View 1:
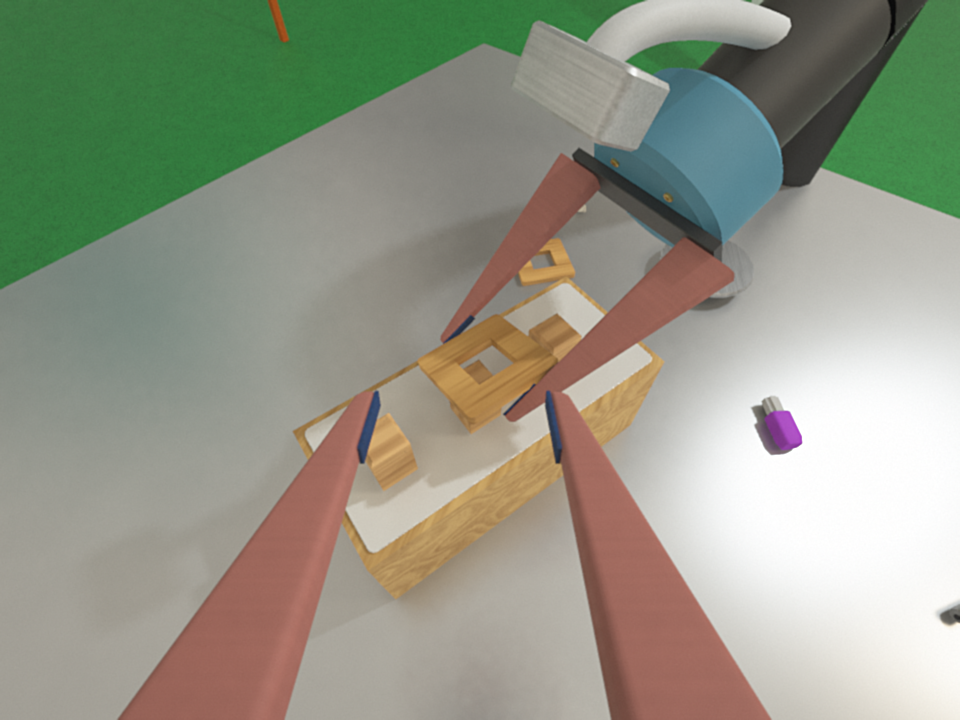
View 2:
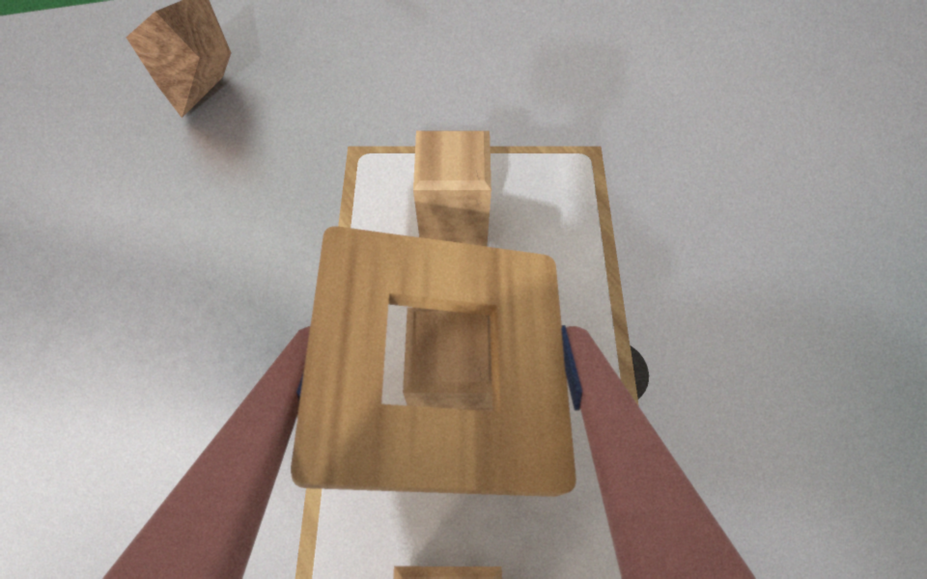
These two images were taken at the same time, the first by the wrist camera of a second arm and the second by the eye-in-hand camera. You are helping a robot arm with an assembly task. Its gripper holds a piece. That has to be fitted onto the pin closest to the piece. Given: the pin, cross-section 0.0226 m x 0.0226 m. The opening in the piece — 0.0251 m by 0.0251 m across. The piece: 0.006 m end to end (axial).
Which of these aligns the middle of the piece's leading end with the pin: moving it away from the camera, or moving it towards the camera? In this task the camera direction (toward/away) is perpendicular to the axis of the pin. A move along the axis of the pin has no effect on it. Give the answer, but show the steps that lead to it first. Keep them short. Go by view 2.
View 2: lower end at (438, 360), pin at (450, 345)
View 1: lower end at (487, 367), pin at (474, 380)
Let g be the gap along the axis, d the offset away from view 2's camera, and s the offset to the right in view 2
s ≈ -3.1 mm
In view 2 it looks -3.1 mm out along the axis: 0.36 g + 0.93 d + 0.03 s = -3.1
In view 1 it looks 6.5 mm out along the axis: 0.54 g - 0.53 d + 0.66 s = 6.5
Solving: g = 9.2 mm, d = -6.8 mm
Answer: Away
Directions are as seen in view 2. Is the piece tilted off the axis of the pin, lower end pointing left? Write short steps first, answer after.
Lower end at (438, 360)
10 mm back along its center line: (448, 343)
If it were straight, that would be at (436, 344)
The difference has a component of 11.8 px right
At about 4.78 px/mm, that's 11.8 / 4.78 = 2.5 mm
Its back end leans asin(2.5 / 10) = 14° that way, so its lower end points left
Answer: Yes
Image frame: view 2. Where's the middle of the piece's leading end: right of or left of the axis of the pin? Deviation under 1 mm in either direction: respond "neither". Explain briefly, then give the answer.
Lower end at (438, 360), pin at (450, 345)
Gap along the axis ≈ 9.2 mm
Pushed straight on, it lands at (439, 373)
Its miss has a component of 12.9 px left
Scale that way ≈ 4.12 px/mm
Offset = 12.9 / 4.12 = 3.1 mm
Answer: Left
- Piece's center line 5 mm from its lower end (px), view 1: (485, 361)
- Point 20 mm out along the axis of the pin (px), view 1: (473, 359)
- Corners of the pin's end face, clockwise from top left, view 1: (451, 377), (478, 361), (497, 383), (470, 400)
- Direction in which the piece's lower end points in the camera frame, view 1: [0.17, 0.71, 0.68]
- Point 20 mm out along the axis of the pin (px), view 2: (448, 311)
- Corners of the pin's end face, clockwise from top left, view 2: (413, 310), (487, 311), (488, 382), (410, 381)
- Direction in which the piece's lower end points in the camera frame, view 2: [-0.25, 0.46, 0.85]
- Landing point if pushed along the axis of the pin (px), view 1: (487, 376)
